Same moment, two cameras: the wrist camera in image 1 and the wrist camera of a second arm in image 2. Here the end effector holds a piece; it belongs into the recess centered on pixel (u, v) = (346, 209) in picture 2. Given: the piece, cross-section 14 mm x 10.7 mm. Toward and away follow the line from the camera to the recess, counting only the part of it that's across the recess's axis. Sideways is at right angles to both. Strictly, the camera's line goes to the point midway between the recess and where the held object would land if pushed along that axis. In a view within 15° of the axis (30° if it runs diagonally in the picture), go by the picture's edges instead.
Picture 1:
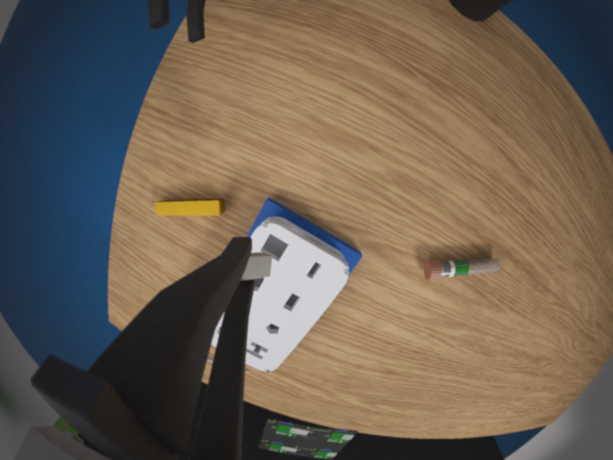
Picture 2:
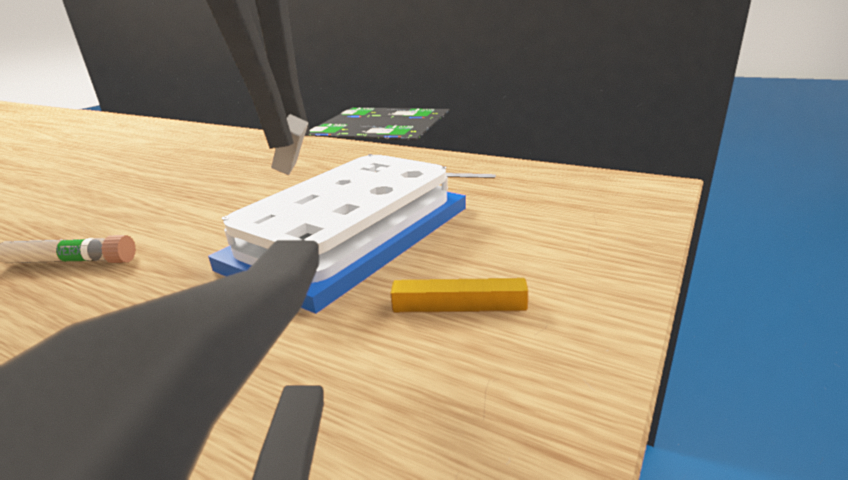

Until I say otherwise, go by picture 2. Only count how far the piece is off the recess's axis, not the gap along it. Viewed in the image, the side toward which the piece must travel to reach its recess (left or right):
Right
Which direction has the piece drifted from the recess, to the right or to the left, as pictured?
It has drifted to the left.
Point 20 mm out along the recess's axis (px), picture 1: [248, 293]
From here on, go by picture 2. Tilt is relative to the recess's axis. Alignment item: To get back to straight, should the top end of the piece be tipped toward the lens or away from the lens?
The top end should be tipped 26° away from the lens.
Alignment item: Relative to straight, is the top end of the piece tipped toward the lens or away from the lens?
The top end is tipped 26° toward the lens.
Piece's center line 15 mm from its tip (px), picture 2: [289, 145]
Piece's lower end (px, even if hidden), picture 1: [265, 264]
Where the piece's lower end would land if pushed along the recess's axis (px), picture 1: [277, 242]
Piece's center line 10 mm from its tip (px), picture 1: [254, 265]
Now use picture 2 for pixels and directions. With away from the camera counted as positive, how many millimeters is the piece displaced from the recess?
-28.1 mm
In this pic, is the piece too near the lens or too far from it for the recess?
Too near
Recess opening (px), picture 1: [254, 281]
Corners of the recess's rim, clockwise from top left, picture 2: [330, 211], [347, 202], [361, 206], [345, 215]
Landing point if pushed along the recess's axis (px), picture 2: [297, 234]
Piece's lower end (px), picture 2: [283, 165]
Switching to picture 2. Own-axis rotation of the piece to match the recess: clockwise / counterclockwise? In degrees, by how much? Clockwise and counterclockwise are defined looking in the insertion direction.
28 deg clockwise
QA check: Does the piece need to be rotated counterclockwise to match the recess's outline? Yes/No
No
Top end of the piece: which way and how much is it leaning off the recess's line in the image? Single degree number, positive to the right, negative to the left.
20°
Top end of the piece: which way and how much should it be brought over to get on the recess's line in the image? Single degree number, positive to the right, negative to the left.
-20°
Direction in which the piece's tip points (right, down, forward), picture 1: [0.52, 0.08, 0.85]
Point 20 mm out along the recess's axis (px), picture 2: [342, 180]
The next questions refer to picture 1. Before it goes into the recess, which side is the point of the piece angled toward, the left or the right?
It's angled toward the right.
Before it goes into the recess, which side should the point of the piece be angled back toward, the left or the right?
It should be angled back toward the left.
